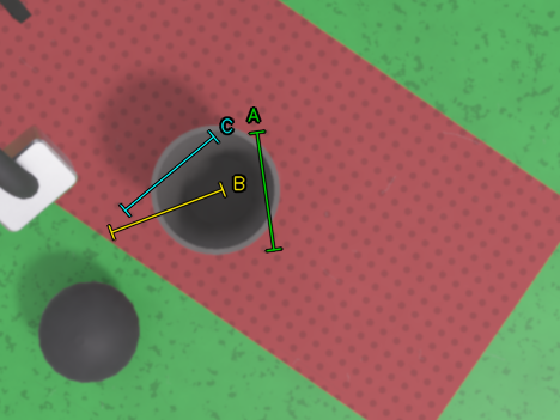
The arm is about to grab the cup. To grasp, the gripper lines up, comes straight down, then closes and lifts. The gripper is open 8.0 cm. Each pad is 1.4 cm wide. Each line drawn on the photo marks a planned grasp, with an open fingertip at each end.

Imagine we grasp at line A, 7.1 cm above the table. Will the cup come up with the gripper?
No
